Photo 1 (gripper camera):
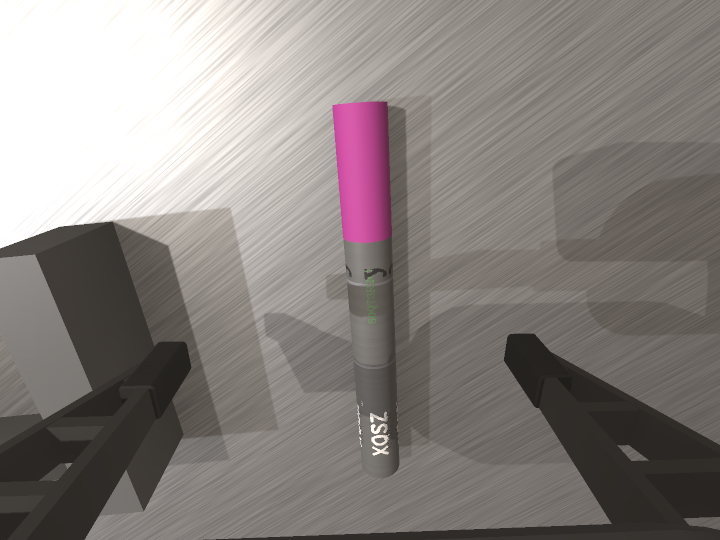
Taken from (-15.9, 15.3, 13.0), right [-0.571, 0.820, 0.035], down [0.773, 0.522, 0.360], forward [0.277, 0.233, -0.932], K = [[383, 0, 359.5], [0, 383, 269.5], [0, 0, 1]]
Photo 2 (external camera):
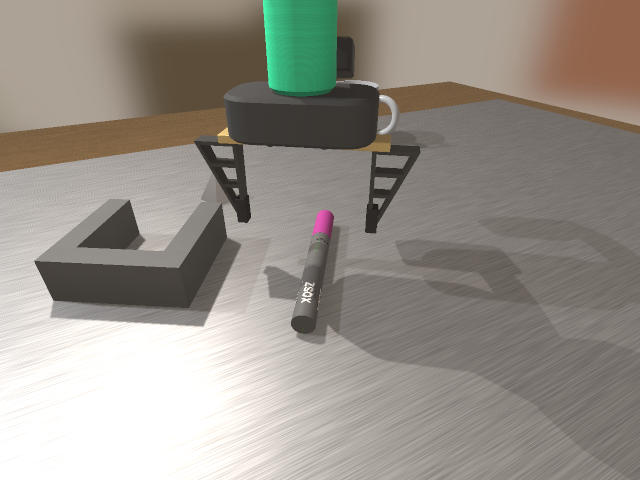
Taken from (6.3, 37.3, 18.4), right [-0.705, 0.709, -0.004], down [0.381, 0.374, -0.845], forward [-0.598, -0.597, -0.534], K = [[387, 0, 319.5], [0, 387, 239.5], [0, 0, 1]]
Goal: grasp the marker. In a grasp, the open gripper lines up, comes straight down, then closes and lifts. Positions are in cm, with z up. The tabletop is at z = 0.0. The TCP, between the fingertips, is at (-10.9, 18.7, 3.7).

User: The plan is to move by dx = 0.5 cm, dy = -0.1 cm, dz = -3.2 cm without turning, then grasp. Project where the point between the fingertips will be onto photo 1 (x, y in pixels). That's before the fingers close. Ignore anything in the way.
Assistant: (337, 311)

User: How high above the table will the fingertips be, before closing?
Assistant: 0.6 cm

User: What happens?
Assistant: It's held firmly, and lifts cleanly.

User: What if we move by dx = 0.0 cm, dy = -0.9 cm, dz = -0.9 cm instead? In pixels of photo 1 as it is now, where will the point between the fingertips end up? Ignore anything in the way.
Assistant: (324, 319)

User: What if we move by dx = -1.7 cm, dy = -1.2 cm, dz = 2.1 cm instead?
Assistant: (347, 324)
